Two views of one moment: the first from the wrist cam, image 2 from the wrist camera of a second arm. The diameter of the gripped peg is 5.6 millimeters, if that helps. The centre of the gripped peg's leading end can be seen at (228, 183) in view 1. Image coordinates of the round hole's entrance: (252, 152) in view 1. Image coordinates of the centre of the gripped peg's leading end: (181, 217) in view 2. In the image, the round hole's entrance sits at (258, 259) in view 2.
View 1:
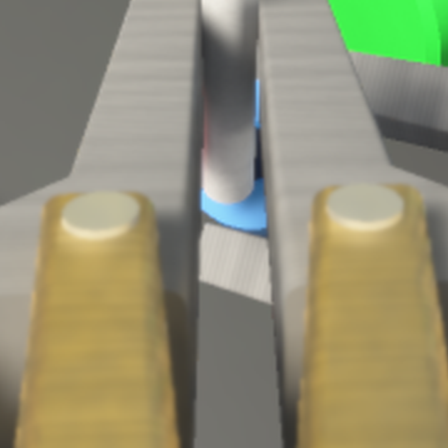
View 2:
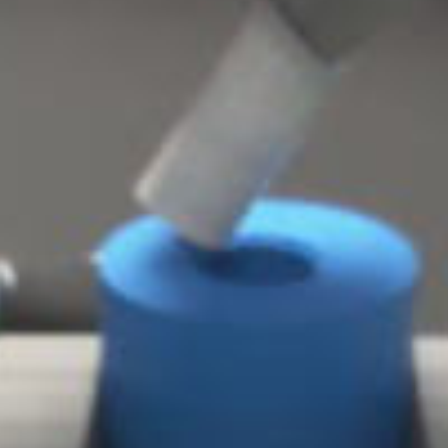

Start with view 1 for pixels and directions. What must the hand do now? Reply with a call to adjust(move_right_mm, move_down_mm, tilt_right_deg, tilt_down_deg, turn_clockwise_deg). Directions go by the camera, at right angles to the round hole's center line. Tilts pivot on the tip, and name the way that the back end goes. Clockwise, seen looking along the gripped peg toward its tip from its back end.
adjust(2.6, -3.5, -5, 32, 0)
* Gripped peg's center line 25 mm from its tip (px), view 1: (230, 21)
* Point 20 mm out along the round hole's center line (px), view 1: (236, 124)
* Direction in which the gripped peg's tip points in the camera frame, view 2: [-0.54, 0.81, 0.23]
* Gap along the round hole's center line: 2 mm
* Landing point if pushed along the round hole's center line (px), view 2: (181, 246)
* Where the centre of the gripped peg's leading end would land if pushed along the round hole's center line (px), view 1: (229, 184)
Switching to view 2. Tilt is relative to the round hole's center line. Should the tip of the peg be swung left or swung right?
It should be swung right.
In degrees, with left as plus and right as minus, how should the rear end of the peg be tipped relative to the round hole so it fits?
+32°
